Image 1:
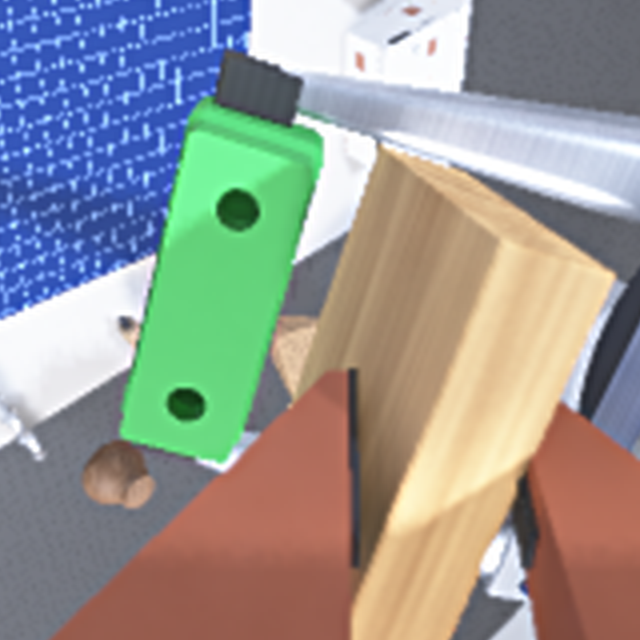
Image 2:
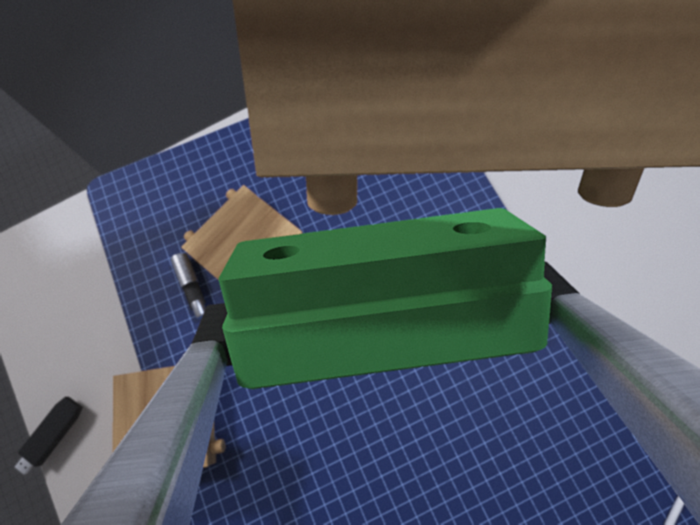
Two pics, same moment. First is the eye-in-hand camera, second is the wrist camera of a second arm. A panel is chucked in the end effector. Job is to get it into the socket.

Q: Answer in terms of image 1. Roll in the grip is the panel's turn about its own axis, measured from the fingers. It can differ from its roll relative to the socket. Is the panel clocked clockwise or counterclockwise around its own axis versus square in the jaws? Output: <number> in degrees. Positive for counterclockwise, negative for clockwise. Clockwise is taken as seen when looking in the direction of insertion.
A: -18

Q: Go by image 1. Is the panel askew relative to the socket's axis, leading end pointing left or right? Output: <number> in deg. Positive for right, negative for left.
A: -11

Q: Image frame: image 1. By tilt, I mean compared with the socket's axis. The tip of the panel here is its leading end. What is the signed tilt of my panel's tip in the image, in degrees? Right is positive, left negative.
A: -11°

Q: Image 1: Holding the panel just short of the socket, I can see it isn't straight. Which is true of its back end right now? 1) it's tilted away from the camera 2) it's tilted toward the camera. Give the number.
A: 2

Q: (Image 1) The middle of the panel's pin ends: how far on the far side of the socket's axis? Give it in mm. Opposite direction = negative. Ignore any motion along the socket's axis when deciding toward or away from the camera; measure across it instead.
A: -8.1
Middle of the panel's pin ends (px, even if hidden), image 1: [350, 315]
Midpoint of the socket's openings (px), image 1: [210, 312]
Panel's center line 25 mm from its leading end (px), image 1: [388, 375]
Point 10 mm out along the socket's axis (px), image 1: [203, 335]
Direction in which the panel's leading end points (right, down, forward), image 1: [-0.22, -0.46, 0.86]
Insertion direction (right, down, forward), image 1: [-0.01, -0.50, 0.86]
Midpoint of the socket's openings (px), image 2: [376, 240]
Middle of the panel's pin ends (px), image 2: [468, 202]
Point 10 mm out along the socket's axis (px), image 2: [371, 190]
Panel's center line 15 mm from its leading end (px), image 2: [487, 86]
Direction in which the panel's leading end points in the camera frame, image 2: [0.01, 0.83, 0.55]
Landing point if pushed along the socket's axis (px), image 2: [468, 278]
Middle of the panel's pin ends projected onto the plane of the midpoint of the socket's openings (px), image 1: [349, 289]

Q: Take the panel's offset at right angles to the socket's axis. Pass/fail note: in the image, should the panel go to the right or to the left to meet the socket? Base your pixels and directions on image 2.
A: To the left

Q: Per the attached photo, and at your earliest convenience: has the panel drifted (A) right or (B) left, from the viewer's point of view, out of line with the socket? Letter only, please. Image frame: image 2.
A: A
